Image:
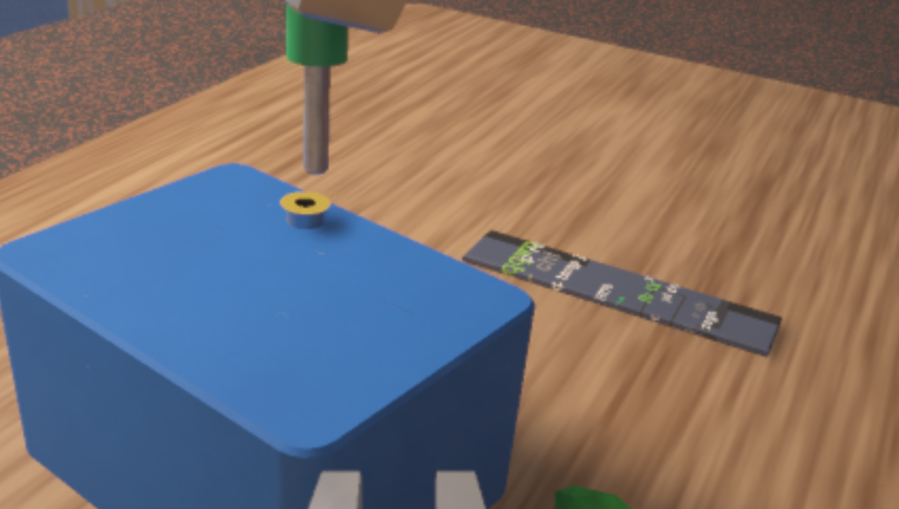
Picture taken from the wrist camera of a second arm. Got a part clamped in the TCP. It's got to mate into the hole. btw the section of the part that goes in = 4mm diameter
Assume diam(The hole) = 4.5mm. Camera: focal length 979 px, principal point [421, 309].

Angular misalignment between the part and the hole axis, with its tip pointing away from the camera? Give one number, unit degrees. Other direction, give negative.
-4
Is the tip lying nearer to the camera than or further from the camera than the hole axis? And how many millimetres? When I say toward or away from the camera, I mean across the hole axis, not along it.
41 mm nearer
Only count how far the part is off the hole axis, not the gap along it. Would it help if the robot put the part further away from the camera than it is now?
Yes
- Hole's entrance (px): [305, 202]
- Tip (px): [315, 171]
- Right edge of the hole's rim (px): [316, 203]
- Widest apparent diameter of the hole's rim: 22 px
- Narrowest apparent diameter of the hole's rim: 10 px
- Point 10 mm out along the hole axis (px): [305, 158]
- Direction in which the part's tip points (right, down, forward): [-0.06, 0.87, 0.48]
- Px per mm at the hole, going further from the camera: 2.2
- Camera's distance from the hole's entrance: 20.6 cm
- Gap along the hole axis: 26 mm
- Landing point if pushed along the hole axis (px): [313, 309]
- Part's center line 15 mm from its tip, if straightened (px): [317, 80]
